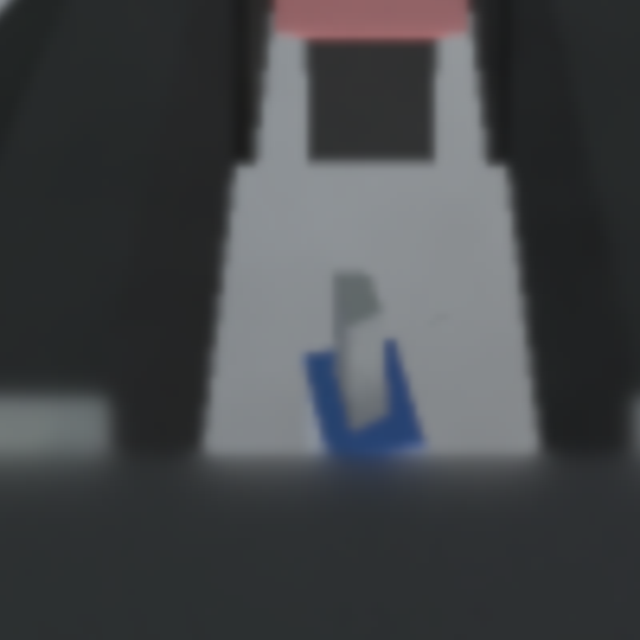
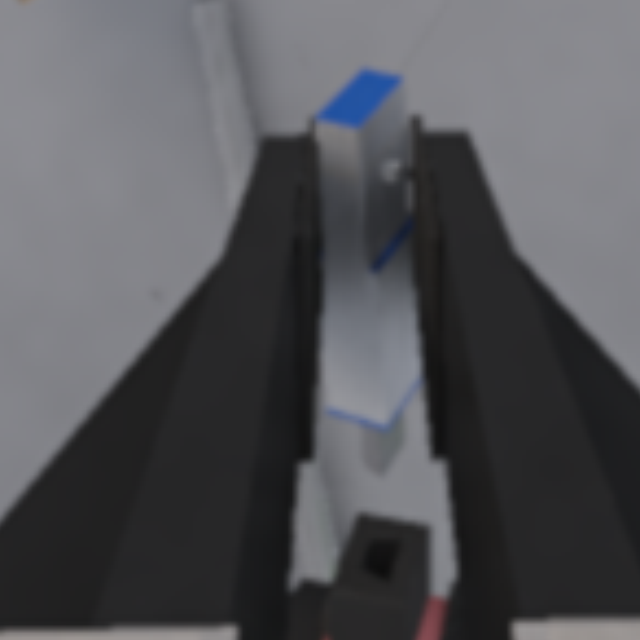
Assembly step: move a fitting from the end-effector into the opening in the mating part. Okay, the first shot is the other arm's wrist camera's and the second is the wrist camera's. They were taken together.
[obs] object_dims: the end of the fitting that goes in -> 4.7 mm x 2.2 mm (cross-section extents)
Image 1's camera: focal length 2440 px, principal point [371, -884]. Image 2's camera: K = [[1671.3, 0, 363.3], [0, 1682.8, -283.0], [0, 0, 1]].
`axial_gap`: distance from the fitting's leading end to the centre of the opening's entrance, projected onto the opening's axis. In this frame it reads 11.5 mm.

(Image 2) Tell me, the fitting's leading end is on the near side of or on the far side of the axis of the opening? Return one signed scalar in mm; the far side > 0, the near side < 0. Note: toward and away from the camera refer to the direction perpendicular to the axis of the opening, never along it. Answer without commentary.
-1.6
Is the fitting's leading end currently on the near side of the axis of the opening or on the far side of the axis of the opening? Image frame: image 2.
Near side
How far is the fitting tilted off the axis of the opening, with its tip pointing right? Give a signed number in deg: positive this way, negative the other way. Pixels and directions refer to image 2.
2
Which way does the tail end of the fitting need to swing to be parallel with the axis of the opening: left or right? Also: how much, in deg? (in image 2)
Right, 2°
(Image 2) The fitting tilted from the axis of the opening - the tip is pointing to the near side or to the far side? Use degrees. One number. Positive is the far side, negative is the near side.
1
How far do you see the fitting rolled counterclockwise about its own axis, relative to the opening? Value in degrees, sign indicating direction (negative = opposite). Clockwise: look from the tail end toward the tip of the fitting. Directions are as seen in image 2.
-12
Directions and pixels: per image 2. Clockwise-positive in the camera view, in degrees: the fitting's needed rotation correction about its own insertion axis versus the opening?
-12°
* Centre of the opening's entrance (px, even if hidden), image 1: [371, 105]
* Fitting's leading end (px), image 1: [358, 295]
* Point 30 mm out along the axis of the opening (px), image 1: [371, 534]
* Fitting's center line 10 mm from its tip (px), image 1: [364, 443]
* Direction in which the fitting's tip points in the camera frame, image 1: [-0.03, -0.97, -0.26]
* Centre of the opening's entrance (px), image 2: [380, 554]
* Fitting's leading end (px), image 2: [382, 457]
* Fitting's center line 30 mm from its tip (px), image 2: [363, 148]
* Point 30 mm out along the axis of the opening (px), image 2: [375, 256]
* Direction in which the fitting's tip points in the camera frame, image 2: [0.05, 0.95, 0.30]
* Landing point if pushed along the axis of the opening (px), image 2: [384, 568]
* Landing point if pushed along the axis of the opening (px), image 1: [358, 123]
